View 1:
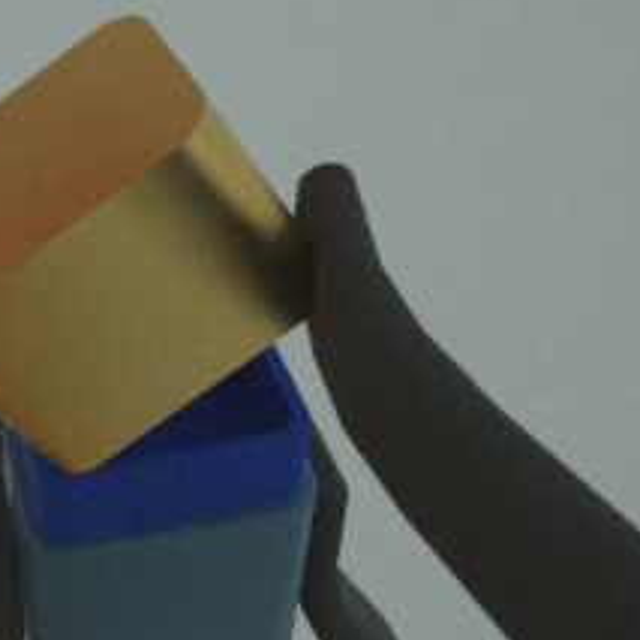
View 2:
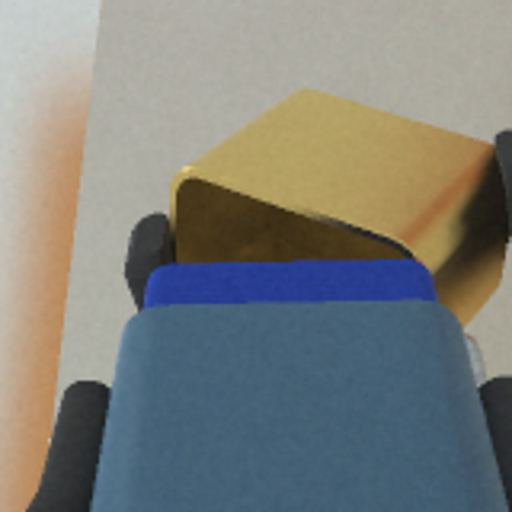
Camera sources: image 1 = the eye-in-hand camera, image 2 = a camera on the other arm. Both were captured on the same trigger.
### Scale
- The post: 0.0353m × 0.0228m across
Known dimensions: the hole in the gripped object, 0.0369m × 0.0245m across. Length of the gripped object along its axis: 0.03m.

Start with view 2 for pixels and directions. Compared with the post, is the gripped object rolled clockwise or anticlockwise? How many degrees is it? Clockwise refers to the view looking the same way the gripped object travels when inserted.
Anticlockwise, 4°
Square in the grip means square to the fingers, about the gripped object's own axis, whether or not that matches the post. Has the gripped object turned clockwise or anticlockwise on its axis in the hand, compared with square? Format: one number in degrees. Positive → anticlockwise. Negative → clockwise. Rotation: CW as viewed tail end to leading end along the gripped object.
+20
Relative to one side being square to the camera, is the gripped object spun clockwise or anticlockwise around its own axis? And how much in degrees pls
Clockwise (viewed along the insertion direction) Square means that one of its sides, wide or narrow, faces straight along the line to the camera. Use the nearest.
Clockwise, 35°
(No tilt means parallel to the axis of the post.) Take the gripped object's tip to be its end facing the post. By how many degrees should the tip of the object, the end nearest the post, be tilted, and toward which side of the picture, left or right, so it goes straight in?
32° to the right
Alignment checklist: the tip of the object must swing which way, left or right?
right
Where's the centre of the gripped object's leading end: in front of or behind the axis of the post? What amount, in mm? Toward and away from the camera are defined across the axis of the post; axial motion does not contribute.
Behind, 0.4 mm
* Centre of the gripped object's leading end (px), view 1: (162, 317)
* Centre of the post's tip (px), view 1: (157, 388)
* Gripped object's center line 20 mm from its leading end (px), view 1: (75, 220)
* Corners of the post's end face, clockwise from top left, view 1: (8, 347), (255, 307), (320, 432), (40, 484)
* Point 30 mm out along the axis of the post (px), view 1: (165, 205)
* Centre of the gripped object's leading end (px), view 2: (287, 288)
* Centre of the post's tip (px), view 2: (290, 339)
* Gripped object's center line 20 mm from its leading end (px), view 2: (357, 224)
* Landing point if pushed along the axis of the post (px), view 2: (289, 341)
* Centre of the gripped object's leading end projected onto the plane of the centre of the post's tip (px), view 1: (159, 390)
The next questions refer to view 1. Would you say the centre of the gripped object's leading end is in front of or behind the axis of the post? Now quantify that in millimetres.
In front, 0.4 mm
